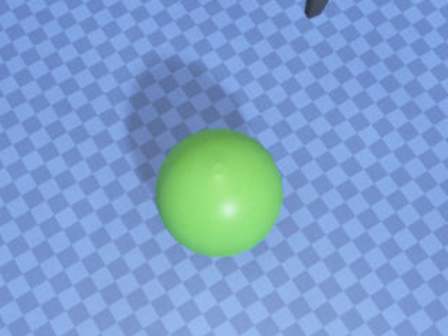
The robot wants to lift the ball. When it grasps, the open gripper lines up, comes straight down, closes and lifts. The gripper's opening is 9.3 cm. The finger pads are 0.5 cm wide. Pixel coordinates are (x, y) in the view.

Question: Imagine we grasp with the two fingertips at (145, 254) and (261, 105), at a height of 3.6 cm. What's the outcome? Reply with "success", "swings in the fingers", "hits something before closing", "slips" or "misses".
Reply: success
